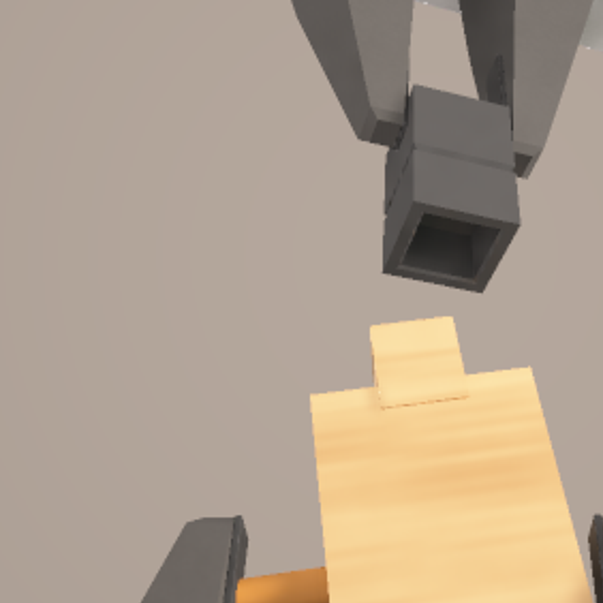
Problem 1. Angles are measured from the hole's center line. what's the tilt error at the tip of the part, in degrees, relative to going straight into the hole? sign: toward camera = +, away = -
+2°
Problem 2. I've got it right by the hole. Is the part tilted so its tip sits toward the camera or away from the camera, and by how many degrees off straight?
Tip toward the camera, 2°
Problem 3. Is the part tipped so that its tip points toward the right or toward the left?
Its tip points toward the left.
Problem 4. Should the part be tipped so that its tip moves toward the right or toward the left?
Its tip should move toward the right.
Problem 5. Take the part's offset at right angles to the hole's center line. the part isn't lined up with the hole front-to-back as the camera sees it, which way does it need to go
forward, toward the camera
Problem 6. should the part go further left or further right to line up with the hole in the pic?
further right
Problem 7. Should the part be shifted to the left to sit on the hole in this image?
No
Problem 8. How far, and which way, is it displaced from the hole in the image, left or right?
5 mm left
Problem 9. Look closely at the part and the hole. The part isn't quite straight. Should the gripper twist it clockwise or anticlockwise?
clockwise
